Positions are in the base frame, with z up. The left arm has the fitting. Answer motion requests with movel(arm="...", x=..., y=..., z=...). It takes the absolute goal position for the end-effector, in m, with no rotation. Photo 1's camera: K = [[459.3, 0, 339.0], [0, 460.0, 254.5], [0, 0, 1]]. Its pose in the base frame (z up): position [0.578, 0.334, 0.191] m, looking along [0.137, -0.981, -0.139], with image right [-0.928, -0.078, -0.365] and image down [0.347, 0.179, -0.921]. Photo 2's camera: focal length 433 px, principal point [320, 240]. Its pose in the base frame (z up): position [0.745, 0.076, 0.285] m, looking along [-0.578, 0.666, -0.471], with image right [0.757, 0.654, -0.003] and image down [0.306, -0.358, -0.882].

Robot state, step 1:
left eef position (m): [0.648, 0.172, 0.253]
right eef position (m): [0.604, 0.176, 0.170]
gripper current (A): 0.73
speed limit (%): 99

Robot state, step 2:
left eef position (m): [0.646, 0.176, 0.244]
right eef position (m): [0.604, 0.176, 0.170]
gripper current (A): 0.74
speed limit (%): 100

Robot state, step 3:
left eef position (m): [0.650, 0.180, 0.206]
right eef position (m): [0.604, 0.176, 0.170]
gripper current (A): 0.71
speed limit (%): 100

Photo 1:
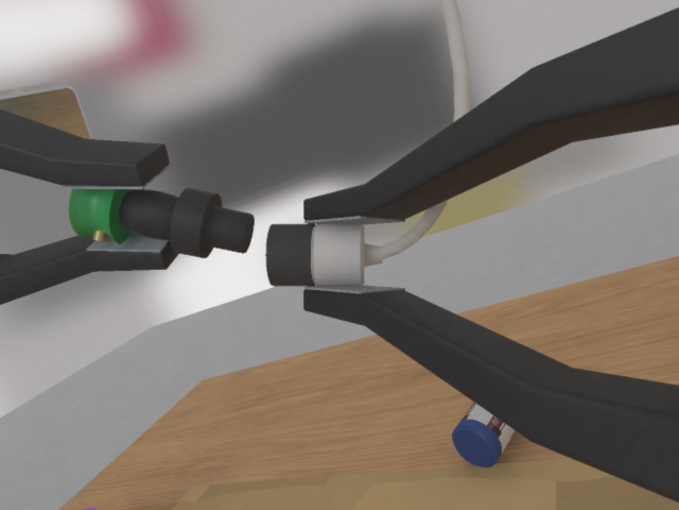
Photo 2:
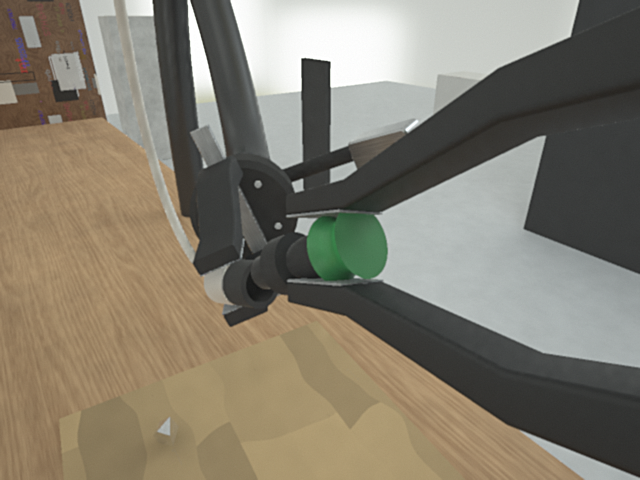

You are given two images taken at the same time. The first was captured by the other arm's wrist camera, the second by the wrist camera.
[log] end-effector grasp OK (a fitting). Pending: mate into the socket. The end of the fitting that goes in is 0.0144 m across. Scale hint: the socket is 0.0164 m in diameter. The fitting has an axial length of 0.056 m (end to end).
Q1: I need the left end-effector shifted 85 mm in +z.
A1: movel(arm="left", x=0.650, y=0.180, z=0.291)
